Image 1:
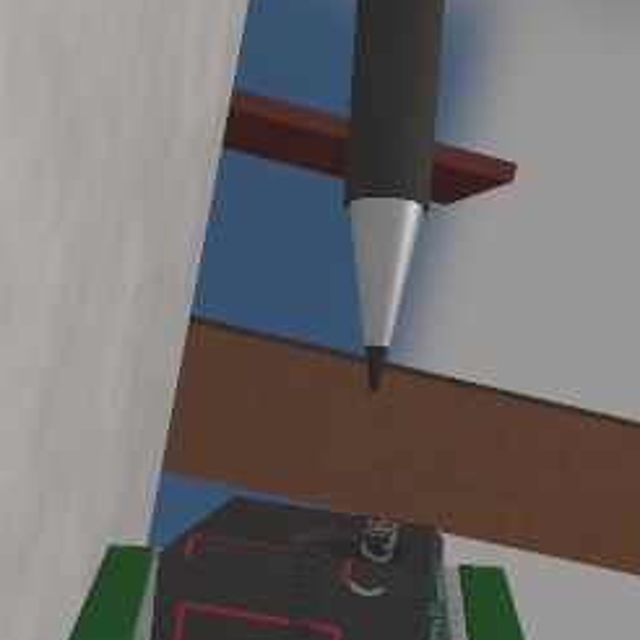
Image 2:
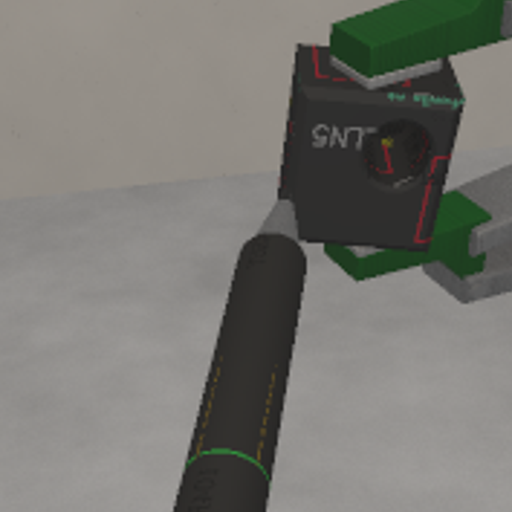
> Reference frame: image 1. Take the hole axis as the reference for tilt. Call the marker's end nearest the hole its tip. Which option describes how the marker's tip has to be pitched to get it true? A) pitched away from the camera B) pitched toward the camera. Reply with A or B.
A
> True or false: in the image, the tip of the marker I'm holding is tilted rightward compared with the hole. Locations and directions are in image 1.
True
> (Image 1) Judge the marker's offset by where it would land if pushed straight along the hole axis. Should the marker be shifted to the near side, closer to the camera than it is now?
Yes
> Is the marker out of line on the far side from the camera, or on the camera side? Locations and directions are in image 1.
On the far side from the camera, 24.5 mm.
